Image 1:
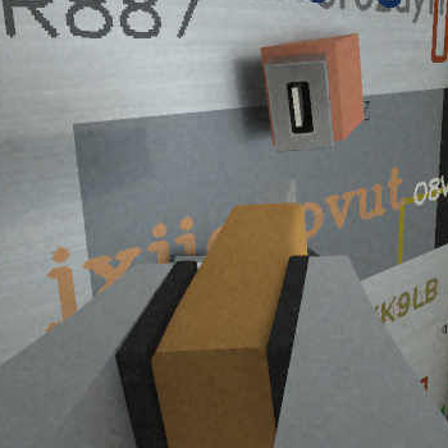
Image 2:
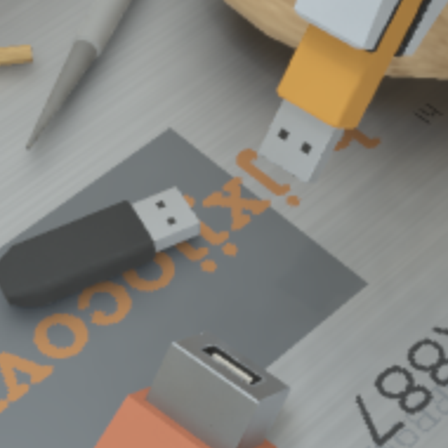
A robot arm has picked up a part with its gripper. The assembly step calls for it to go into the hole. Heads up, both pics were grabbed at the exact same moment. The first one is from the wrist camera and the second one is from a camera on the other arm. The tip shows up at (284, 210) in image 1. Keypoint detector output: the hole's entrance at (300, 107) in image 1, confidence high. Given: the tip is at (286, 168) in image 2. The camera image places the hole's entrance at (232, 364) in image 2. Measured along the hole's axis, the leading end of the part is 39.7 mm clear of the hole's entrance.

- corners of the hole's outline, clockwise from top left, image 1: (286, 82), (308, 80), (313, 132), (292, 134)
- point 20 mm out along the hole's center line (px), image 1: (294, 131)
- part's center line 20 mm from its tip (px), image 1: (262, 278)
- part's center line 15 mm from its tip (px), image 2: (322, 96)
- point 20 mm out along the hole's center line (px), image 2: (274, 279)
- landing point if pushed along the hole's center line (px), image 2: (203, 341)
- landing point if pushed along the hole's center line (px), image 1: (299, 140)

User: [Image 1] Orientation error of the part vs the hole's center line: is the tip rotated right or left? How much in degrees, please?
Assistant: 2.8° right

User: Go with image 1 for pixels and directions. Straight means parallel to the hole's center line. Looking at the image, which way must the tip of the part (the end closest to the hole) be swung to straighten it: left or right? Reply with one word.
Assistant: left

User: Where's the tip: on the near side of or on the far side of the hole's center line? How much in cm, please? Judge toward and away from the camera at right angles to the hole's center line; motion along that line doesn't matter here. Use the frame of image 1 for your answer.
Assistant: 0.81 cm to the far side

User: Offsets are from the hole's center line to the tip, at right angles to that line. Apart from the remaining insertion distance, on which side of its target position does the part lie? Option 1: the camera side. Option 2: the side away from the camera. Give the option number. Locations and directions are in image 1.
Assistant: 2

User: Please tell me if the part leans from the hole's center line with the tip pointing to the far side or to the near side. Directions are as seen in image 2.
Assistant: near side

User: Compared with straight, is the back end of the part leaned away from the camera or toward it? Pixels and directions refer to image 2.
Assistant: Away from the camera
